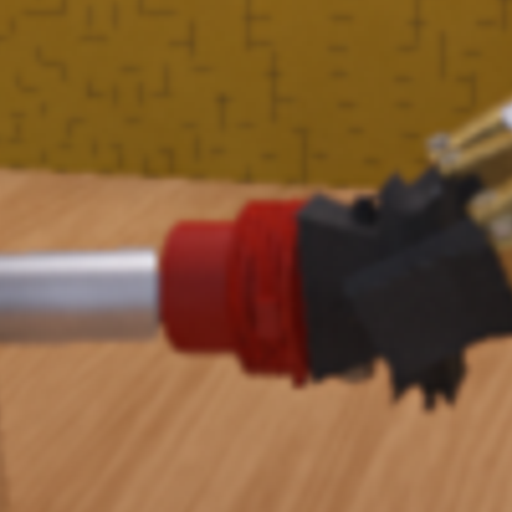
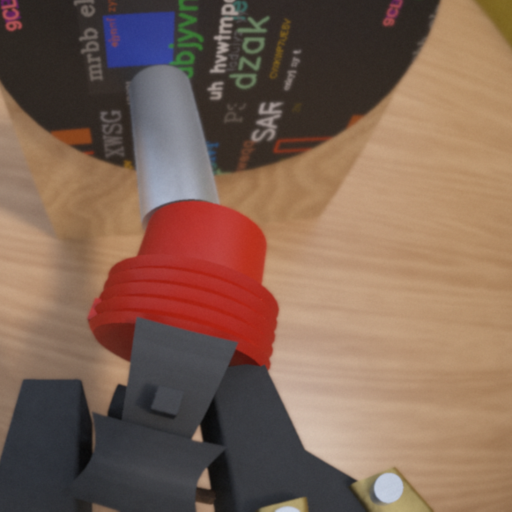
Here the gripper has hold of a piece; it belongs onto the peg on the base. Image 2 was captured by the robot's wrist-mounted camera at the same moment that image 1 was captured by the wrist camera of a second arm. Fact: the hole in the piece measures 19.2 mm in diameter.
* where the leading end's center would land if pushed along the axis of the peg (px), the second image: [203, 220]
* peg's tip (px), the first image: [156, 295]
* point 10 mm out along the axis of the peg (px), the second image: [188, 263]
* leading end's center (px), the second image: [206, 239]
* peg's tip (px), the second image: [182, 221]
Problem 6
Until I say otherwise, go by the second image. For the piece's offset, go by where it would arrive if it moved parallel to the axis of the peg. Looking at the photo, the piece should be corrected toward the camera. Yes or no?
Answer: Yes
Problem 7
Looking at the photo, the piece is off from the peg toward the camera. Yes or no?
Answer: No
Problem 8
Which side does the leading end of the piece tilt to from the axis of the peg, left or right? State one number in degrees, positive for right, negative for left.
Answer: 20
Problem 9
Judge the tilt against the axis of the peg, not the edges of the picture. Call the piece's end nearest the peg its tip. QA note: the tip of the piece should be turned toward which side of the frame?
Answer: Left
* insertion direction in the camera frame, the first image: [-0.99, 0.03, -0.15]
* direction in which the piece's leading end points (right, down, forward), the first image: [-0.98, 0.02, 0.22]
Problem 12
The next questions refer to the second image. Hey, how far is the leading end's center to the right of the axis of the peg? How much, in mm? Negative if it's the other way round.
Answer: 5
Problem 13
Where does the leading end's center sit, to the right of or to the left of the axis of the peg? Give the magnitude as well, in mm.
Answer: 5 mm right
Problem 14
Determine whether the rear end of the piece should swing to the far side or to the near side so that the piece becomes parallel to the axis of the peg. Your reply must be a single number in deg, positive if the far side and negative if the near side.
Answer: 9
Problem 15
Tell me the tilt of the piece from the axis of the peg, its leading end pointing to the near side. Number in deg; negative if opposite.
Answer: -9
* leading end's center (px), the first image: [182, 287]
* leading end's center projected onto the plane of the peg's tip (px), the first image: [157, 288]
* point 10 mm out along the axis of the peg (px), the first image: [209, 293]
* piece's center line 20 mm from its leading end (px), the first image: [279, 288]
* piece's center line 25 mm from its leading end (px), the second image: [178, 349]
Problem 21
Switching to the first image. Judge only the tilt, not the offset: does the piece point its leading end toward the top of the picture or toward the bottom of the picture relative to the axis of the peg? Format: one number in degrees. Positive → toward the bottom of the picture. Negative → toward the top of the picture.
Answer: -2
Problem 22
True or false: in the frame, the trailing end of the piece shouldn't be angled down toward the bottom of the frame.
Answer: True
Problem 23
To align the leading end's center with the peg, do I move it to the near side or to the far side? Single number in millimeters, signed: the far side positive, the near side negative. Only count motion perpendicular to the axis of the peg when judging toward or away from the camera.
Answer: -5
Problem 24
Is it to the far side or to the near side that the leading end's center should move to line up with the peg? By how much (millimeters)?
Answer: 5 mm to the near side
